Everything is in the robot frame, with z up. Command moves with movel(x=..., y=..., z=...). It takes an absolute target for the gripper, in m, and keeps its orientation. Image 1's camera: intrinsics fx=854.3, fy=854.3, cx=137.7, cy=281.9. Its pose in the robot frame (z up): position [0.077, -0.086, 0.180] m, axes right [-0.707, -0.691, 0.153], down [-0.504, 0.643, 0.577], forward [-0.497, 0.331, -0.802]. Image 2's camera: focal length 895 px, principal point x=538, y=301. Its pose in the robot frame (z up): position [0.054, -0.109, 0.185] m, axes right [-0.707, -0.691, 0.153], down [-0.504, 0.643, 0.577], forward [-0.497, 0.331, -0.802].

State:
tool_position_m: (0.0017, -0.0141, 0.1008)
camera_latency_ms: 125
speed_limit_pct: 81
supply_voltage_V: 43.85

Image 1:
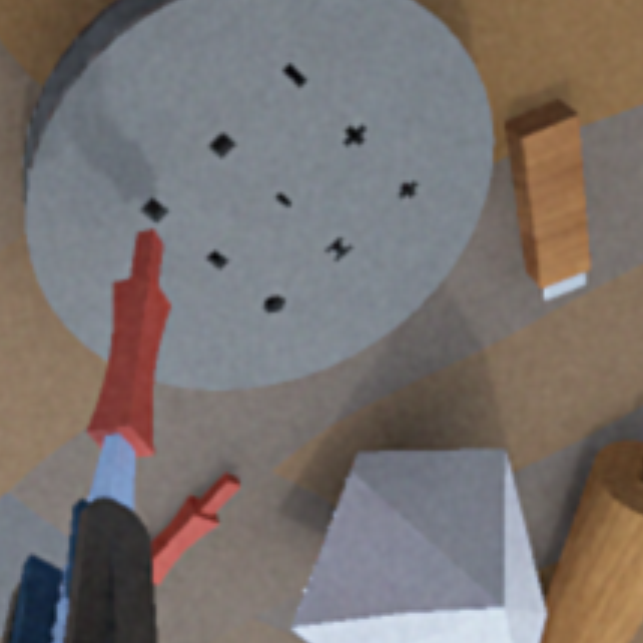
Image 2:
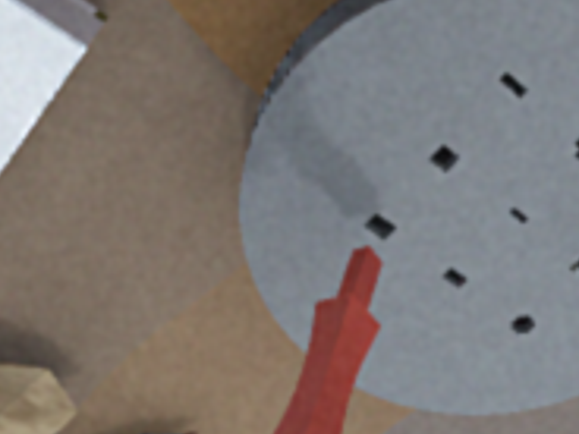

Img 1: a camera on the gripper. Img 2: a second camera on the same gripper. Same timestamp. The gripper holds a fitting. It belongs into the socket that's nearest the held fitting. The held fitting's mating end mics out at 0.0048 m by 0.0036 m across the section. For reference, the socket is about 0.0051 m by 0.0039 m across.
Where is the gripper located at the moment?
(0.0017, -0.0141, 0.1008)
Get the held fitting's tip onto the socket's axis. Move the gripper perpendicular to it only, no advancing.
movel(x=0.0003, y=-0.0160, z=0.1008)
